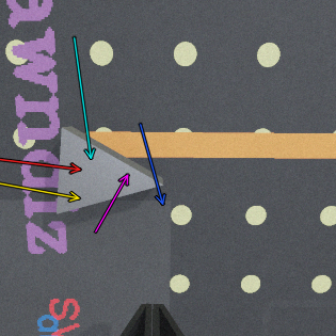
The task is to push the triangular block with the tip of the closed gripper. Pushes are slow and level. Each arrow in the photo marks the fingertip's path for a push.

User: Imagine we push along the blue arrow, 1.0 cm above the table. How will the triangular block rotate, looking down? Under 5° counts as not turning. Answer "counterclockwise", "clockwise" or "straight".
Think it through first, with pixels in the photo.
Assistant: The push goes from [140, 123] to [162, 203].
In the photo, it goes mostly down.
The center of mass is at [97, 173].
The push's line passes right of the center of mass.
Pushing down, right of the center of mass, turns it clockwise.
Answer: clockwise
